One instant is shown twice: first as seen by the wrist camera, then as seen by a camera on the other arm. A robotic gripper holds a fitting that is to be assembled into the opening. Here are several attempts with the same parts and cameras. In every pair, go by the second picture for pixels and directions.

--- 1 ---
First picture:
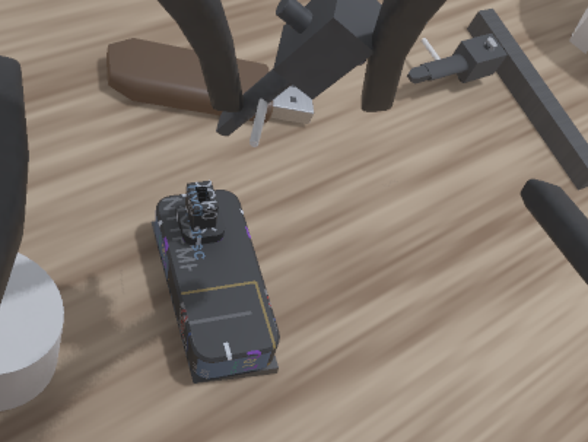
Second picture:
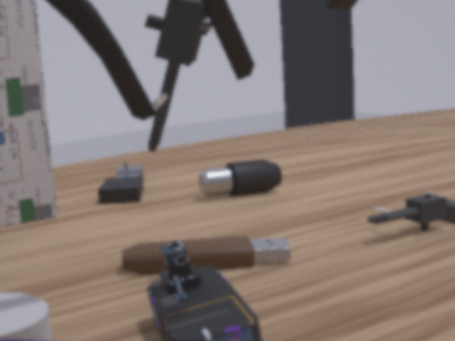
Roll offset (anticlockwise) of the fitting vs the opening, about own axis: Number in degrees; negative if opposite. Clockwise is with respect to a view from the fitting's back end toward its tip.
-25

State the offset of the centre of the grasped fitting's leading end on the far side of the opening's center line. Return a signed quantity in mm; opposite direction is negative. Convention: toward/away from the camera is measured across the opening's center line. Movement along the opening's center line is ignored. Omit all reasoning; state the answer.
-5.1

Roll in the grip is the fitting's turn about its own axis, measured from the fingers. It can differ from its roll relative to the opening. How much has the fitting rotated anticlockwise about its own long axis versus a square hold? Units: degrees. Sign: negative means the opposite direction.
-13

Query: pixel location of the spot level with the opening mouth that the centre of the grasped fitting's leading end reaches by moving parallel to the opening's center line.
(177, 251)

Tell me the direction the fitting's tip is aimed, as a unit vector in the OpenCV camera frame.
[-0.22, 0.82, 0.53]

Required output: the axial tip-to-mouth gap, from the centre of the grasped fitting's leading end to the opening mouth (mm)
25.7 mm

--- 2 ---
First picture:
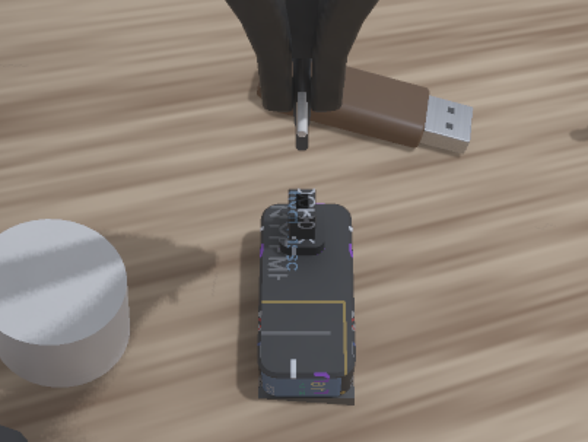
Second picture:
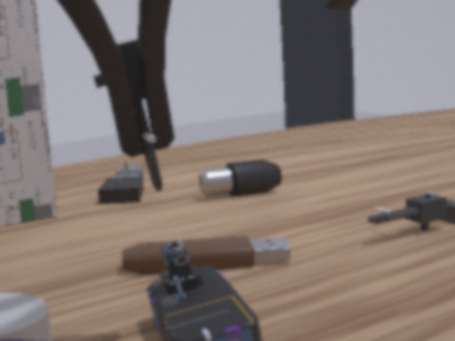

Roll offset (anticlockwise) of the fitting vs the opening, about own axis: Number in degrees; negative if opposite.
0

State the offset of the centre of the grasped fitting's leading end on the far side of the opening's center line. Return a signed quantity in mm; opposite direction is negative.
0.0

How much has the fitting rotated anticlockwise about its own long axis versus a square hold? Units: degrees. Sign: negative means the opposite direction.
0

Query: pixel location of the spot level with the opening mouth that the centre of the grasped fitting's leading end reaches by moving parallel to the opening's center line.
(172, 246)

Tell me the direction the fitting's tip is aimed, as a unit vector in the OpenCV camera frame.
[0.24, 0.90, 0.37]

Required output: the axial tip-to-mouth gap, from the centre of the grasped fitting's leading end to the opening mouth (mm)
14.8 mm

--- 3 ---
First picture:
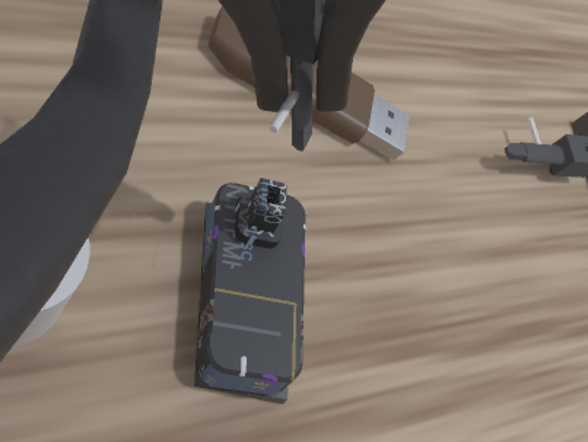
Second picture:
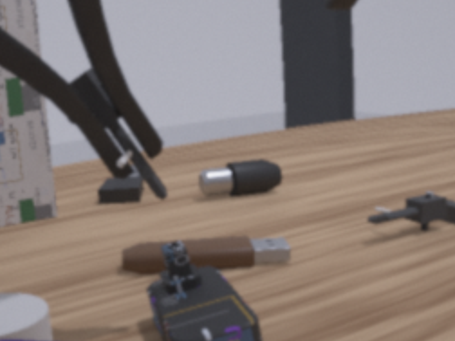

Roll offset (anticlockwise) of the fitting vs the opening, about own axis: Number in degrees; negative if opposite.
-25

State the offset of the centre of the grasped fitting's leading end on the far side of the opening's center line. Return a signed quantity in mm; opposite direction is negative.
3.3

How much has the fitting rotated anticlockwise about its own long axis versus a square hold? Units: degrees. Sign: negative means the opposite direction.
-25

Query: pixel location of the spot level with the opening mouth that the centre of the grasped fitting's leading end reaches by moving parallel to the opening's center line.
(175, 241)

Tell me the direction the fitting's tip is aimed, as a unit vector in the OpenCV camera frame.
[0.57, 0.77, 0.26]

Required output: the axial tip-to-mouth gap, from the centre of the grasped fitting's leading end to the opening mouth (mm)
11.7 mm

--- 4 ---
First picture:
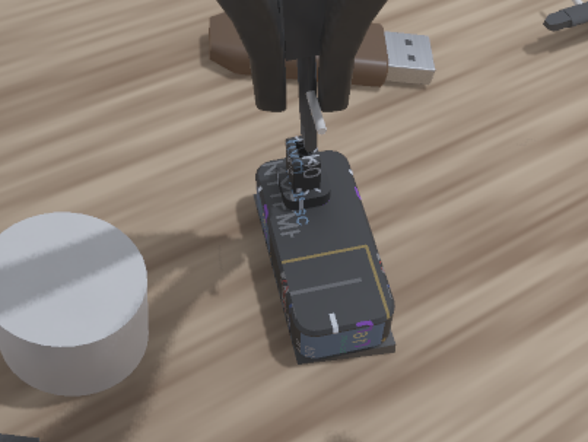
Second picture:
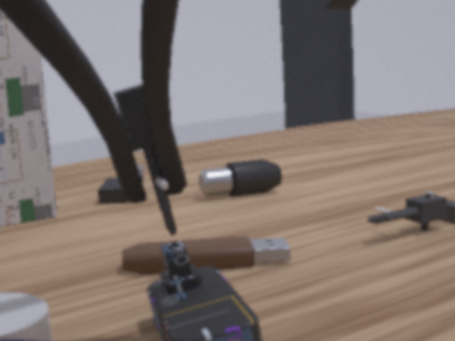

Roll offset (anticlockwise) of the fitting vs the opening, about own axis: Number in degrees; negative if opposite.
-1

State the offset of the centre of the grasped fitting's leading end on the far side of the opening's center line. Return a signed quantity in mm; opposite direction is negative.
-3.8

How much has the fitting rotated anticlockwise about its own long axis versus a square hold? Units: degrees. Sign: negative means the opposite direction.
12

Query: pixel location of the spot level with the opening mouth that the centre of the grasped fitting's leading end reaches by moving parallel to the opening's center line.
(176, 249)

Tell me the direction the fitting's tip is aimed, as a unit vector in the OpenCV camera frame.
[0.27, 0.90, 0.35]

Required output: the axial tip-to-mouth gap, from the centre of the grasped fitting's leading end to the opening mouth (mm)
4.1 mm
